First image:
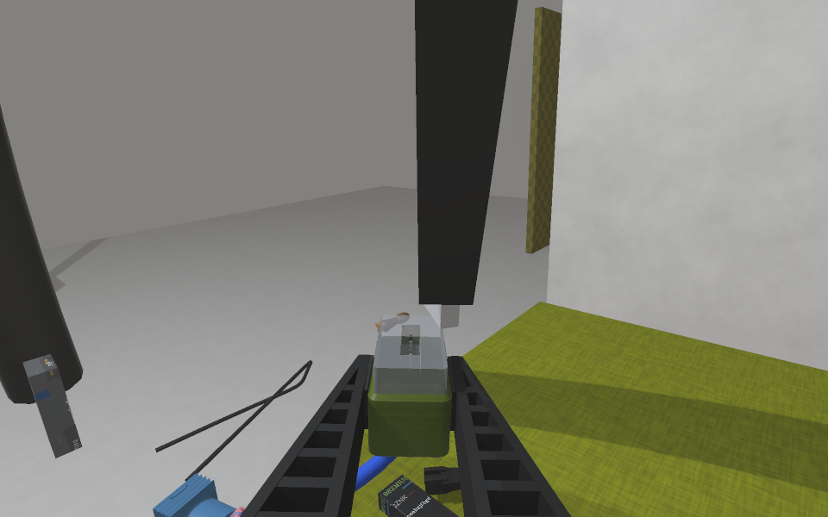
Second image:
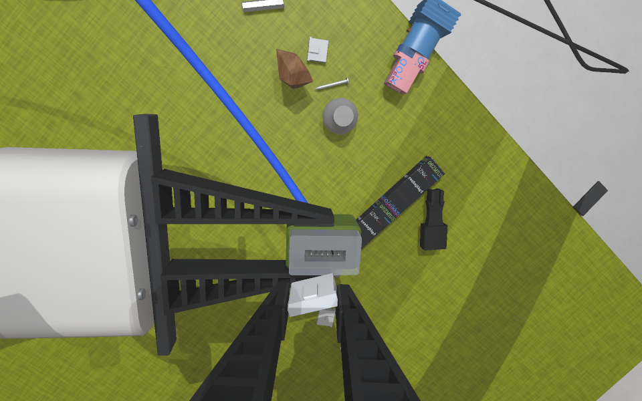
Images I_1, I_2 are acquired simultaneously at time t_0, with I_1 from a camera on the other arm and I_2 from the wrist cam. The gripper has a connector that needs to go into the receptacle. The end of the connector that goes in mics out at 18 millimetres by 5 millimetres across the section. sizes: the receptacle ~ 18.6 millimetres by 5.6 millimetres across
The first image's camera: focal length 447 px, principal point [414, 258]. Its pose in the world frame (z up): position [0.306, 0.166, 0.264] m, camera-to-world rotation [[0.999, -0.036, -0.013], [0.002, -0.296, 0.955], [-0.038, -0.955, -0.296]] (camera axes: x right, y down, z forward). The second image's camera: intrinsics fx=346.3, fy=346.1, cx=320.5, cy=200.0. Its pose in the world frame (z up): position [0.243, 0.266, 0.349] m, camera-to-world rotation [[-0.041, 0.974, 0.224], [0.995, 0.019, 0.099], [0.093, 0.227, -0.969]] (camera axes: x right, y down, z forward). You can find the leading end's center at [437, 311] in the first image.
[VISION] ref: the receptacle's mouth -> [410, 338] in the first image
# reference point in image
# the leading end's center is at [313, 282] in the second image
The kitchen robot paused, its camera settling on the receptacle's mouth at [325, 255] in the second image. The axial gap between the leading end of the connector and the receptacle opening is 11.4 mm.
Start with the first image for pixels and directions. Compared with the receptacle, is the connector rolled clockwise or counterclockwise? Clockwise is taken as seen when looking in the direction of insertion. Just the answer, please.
Counterclockwise
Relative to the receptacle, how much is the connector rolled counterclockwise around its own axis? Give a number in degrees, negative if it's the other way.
17
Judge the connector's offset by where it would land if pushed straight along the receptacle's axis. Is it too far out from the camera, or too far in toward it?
Too far in toward the camera, 5.5 mm.
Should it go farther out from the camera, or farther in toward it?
Farther out from the camera, 5.5 mm.
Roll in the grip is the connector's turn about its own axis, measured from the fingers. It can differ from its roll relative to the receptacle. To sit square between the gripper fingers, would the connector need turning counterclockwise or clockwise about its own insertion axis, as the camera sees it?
Clockwise
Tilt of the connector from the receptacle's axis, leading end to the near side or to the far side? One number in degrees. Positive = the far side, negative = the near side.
5
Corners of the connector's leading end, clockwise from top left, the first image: [418, 297], [434, 295], [458, 326], [440, 329]
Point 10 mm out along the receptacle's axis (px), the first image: [411, 307]
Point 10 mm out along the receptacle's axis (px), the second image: [327, 266]
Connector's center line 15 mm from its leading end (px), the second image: [312, 302]
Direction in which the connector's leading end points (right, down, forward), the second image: [0.00, -0.28, 0.96]
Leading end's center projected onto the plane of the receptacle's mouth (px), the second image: [311, 269]
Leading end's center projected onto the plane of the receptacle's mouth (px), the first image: [435, 349]
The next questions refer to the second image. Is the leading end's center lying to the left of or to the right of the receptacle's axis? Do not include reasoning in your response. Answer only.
Left
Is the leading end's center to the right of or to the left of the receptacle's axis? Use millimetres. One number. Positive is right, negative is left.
-7.0
